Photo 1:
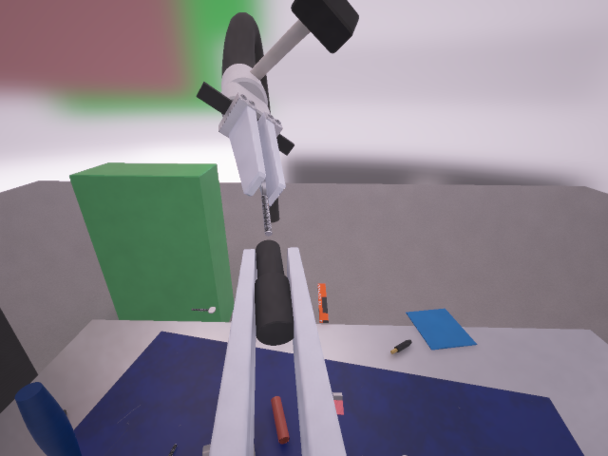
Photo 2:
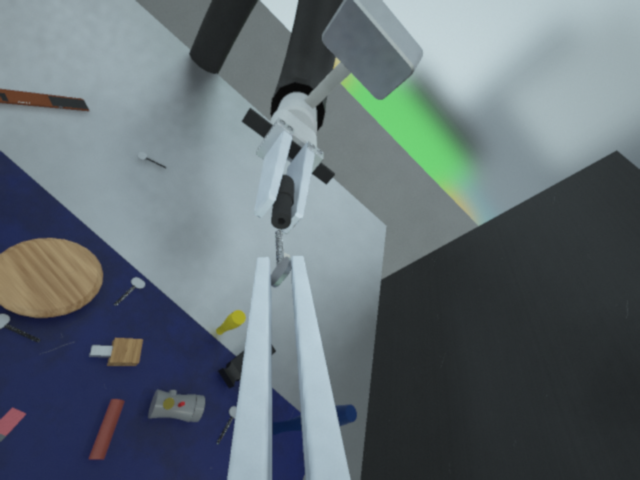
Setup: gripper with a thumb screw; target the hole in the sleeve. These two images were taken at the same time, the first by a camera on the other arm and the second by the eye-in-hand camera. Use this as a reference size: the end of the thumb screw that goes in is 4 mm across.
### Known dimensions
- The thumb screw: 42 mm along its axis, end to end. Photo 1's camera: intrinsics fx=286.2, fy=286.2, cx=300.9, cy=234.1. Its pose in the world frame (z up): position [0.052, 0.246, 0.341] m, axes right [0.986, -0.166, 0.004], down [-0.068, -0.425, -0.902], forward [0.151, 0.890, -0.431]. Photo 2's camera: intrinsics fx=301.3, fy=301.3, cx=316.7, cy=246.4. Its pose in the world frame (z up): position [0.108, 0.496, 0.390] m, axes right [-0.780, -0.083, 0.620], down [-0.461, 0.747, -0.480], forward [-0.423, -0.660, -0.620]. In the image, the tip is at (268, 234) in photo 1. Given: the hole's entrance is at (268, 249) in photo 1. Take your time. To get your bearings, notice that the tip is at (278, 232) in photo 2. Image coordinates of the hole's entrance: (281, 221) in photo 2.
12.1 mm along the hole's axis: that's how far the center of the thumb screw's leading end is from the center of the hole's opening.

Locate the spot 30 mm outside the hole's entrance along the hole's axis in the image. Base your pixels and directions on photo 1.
(264, 215)
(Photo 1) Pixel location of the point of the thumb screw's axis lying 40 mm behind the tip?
(263, 188)
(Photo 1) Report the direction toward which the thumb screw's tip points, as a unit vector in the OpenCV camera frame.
[0.16, 0.71, -0.69]
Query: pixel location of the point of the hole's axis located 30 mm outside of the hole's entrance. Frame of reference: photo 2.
(278, 254)
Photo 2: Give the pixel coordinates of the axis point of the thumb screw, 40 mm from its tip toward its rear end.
(281, 277)
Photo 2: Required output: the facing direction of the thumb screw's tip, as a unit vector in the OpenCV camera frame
[-0.14, -0.54, 0.83]
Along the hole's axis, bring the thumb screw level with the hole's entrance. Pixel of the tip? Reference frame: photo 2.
(279, 220)
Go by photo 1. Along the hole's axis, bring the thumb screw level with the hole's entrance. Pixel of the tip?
(270, 249)
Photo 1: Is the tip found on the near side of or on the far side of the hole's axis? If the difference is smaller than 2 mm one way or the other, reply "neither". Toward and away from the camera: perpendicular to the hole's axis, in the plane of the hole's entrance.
neither
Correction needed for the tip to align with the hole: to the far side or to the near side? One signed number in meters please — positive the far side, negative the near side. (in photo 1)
0.0001
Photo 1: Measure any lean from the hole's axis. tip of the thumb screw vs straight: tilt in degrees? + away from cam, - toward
+8°
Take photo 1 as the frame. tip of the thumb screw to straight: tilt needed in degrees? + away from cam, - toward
-8°
